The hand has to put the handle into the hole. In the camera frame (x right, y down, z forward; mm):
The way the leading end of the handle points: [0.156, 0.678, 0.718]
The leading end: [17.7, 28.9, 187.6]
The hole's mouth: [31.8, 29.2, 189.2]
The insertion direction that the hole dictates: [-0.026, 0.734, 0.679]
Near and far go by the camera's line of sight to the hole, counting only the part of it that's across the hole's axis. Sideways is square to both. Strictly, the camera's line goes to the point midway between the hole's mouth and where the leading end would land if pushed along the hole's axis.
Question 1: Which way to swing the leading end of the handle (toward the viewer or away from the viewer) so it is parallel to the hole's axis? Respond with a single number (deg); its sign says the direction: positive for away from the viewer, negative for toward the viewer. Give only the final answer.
-6

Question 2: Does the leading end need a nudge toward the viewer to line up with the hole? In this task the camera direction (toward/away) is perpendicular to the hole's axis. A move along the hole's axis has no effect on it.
no

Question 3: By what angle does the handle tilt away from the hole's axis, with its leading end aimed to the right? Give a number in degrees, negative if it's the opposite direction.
9

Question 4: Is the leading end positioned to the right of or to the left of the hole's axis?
left
